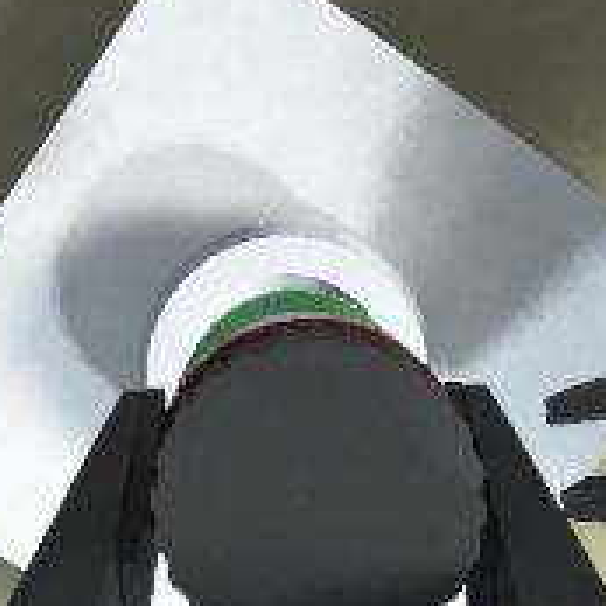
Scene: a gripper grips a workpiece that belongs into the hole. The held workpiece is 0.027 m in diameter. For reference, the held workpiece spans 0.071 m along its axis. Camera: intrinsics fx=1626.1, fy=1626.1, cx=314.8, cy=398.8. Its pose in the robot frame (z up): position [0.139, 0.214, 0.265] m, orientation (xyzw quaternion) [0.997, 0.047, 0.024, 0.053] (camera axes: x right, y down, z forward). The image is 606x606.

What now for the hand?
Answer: It's lined up and straight, so slide it straight in.
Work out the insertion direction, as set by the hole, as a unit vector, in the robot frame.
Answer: [0.00, 0.00, -1.00]
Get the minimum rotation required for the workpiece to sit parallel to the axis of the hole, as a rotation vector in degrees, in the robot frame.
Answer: [0, 0, 0]
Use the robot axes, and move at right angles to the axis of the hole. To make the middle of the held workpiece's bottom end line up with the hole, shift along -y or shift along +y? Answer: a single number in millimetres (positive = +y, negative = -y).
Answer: 0
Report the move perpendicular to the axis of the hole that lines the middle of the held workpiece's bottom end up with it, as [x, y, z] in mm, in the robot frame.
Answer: [0.1, -0.1, 0.0]
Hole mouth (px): [287, 377]
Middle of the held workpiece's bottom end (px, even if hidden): [293, 401]
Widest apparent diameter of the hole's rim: 207 px
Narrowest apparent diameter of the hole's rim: 204 px
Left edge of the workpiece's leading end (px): [197, 401]
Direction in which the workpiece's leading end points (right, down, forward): [-0.04, -0.11, 0.99]
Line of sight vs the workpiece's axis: 7 deg
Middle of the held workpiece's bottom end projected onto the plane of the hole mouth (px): [287, 376]
